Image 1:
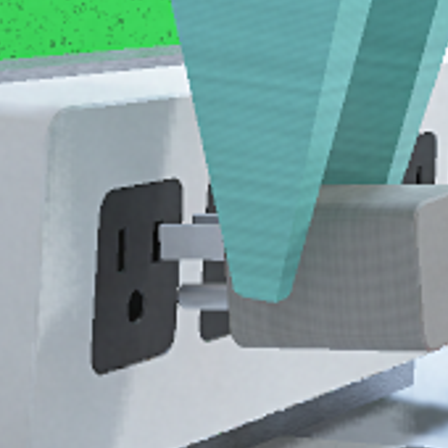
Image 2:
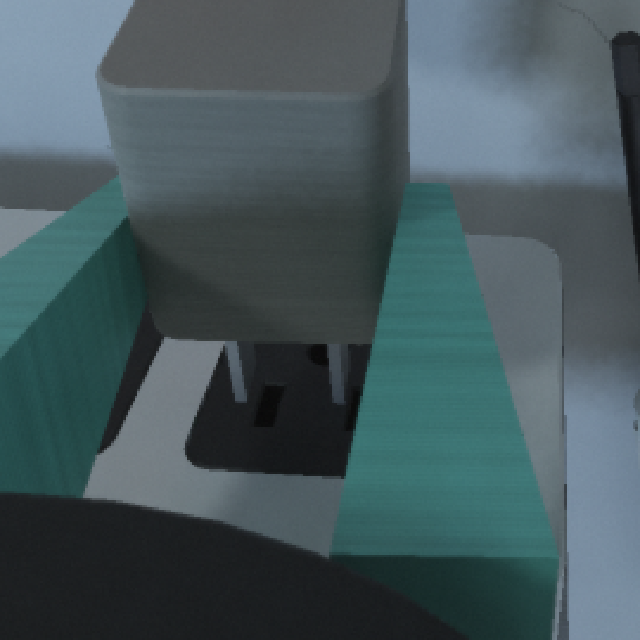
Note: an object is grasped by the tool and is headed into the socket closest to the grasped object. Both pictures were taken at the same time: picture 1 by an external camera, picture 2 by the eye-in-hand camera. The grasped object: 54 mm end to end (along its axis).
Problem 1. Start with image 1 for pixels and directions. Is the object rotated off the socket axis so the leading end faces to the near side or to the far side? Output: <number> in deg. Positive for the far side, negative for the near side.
2

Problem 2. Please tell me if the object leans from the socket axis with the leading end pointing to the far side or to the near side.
Far side

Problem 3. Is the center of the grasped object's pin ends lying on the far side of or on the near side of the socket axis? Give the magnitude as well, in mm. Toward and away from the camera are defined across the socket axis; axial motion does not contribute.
1.5 mm to the far side

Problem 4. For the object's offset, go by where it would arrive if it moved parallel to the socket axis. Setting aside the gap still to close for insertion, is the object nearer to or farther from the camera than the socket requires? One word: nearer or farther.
farther

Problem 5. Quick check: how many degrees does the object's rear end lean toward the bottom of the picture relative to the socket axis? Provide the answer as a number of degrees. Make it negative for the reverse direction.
-7

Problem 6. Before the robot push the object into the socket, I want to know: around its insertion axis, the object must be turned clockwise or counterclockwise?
Clockwise

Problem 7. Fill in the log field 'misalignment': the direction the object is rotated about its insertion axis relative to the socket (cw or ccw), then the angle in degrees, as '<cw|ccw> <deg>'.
ccw 3
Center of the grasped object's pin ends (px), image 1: (179, 264)
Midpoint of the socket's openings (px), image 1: (138, 274)
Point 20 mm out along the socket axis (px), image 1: (235, 289)
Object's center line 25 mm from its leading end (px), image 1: (302, 265)
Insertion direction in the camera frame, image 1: [-0.88, -0.09, 0.48]
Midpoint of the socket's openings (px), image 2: (321, 378)
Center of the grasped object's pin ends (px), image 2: (300, 353)
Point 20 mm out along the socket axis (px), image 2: (314, 268)
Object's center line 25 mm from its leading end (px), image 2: (284, 220)
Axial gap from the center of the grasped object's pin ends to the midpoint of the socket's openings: 7.3 mm
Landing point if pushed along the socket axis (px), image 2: (303, 392)
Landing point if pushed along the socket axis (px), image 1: (145, 258)

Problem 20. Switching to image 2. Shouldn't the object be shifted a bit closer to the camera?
No
